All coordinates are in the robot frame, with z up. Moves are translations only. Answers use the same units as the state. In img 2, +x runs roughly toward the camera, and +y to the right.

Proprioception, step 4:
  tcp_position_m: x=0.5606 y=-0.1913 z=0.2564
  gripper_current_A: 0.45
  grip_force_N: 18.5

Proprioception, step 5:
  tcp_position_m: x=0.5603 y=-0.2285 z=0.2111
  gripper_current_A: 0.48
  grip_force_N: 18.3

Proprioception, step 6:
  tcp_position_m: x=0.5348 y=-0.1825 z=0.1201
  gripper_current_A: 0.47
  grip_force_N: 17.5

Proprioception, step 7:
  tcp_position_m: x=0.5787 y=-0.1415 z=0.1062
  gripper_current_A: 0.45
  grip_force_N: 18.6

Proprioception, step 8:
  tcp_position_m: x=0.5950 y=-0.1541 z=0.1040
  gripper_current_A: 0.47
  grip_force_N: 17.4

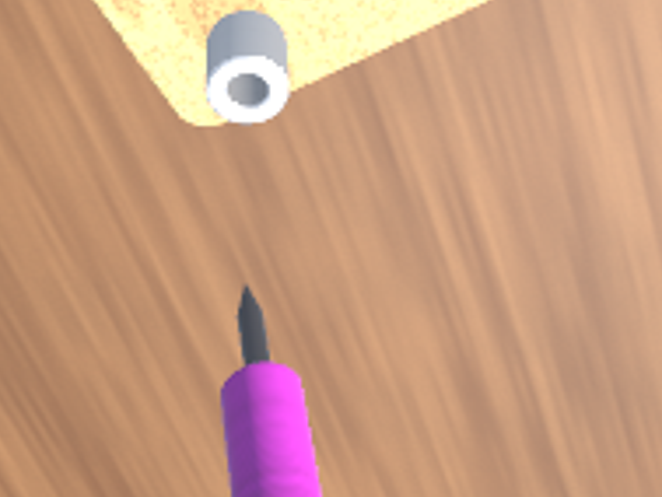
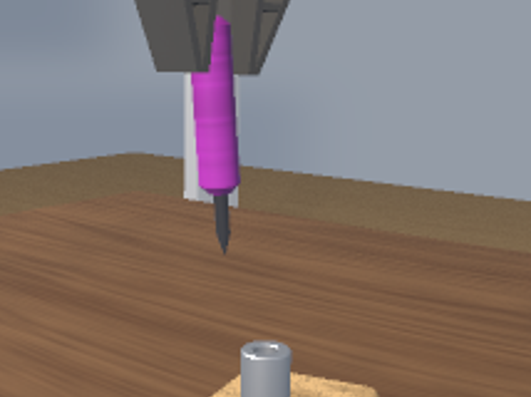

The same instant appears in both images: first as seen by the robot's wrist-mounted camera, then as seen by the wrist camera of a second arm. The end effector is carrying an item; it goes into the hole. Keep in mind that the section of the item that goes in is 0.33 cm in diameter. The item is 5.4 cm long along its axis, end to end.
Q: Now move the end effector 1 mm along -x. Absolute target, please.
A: x=0.5940 y=-0.1541 z=0.1040
